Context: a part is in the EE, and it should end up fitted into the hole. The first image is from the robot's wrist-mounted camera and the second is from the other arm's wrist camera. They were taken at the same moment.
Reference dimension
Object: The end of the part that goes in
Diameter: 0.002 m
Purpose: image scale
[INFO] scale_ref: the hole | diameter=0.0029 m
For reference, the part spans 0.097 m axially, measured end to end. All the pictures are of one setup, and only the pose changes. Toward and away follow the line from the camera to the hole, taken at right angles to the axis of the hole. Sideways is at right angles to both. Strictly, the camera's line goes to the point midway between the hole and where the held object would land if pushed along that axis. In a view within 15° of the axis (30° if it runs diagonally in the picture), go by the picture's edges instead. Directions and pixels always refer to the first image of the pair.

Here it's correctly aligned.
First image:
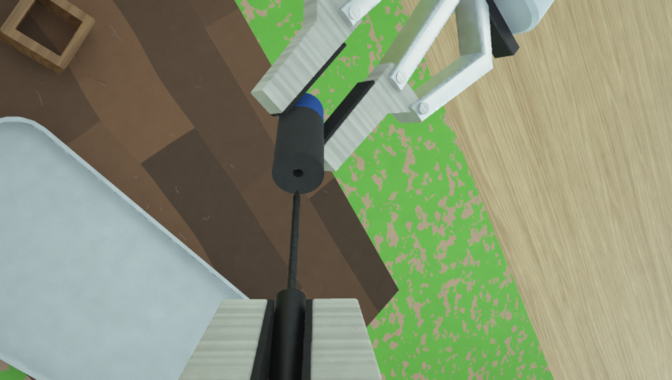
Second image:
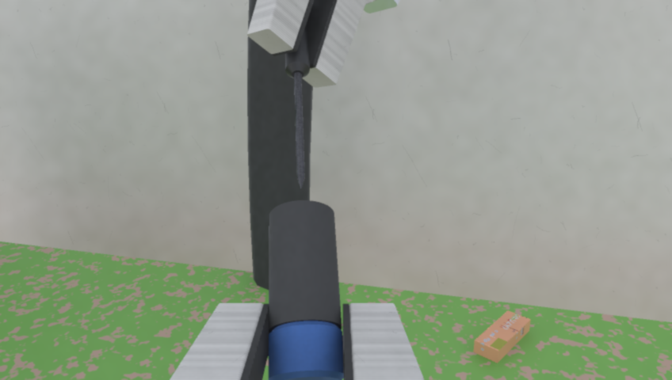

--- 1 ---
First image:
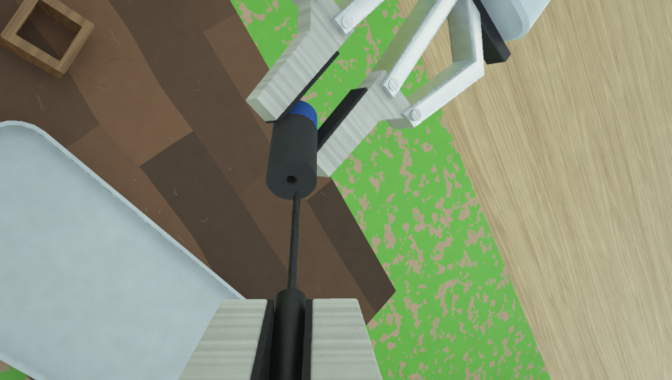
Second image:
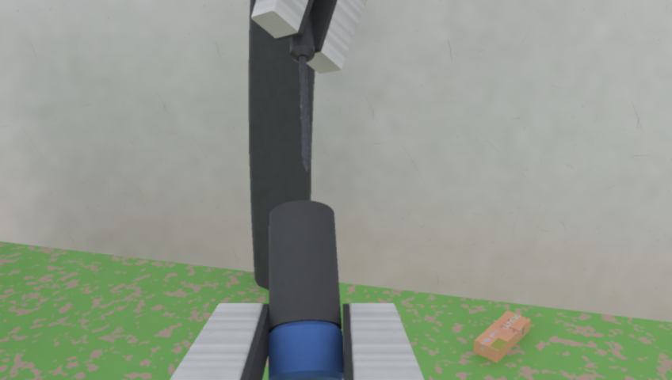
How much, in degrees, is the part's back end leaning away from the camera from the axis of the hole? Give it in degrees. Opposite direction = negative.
0.0
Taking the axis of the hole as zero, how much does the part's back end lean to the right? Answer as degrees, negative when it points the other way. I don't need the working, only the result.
0.0
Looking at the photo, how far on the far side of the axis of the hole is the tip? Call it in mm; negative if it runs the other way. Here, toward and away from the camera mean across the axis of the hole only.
-3.9
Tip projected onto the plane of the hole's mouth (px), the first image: (298,170)
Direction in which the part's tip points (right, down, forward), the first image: [-0.03, -0.62, 0.78]

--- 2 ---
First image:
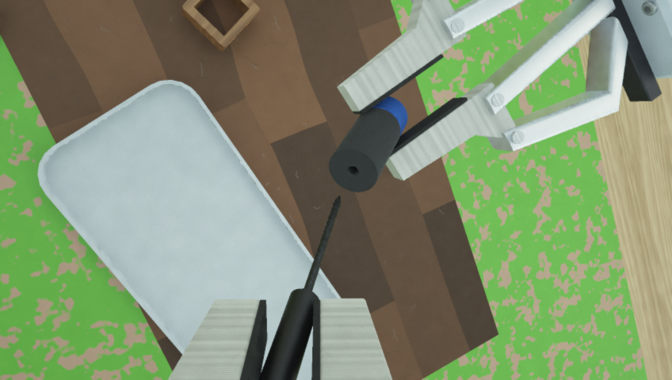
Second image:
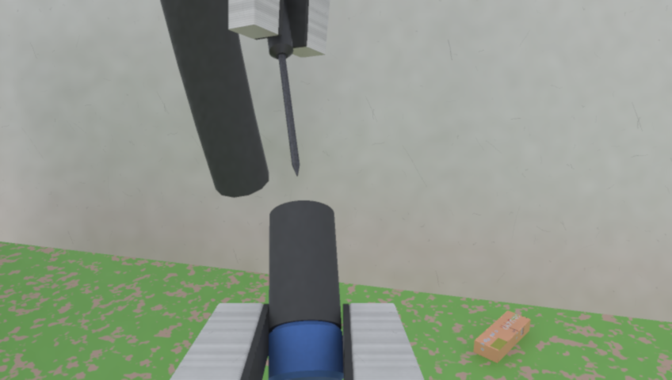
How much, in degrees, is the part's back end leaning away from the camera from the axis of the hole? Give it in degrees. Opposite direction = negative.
-3.7
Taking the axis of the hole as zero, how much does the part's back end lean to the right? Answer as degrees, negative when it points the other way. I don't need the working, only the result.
+7.7
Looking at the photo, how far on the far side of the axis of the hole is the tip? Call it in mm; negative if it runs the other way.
+0.9
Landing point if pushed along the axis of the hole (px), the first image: (352,173)
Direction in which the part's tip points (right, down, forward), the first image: [0.21, -0.58, 0.79]

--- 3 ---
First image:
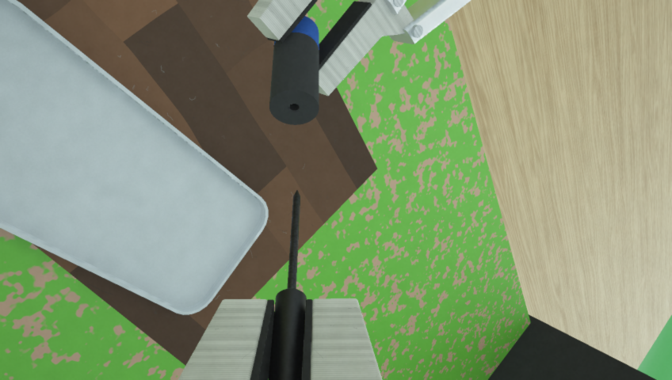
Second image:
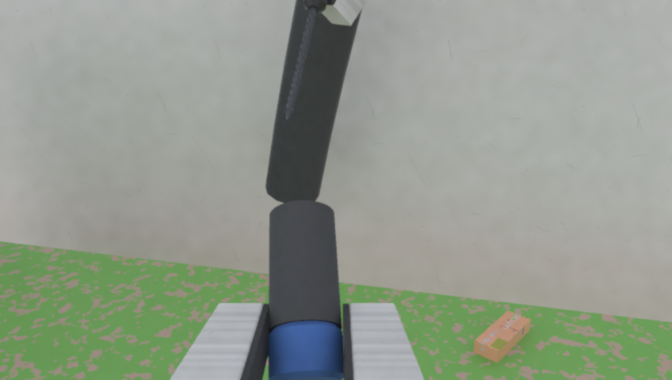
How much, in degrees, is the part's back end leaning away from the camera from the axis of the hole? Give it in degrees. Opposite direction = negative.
-16.5
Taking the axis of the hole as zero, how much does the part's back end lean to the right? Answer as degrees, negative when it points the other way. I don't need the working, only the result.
-1.1
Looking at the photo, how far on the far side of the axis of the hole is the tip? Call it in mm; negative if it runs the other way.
+2.8
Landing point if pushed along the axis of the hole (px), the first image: (299,114)
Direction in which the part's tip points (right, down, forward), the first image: [-0.03, -0.62, 0.78]

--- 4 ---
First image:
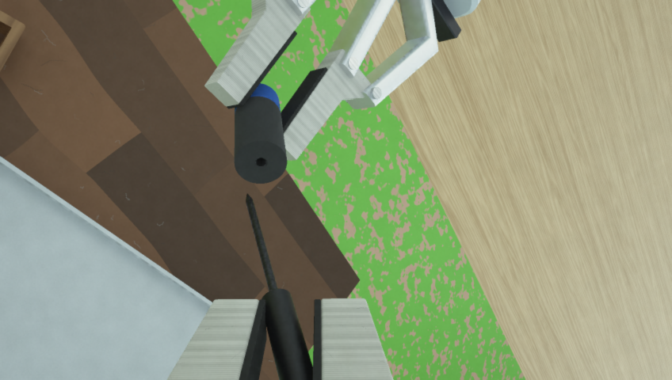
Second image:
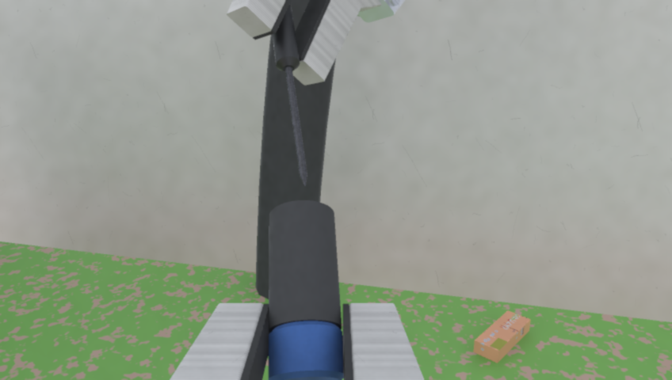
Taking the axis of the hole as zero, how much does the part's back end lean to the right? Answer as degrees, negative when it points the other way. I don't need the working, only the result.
+8.4
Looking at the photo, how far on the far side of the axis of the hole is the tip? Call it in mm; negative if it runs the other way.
+2.5
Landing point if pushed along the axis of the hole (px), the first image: (246,170)
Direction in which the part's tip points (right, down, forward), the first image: [-0.30, -0.60, 0.75]
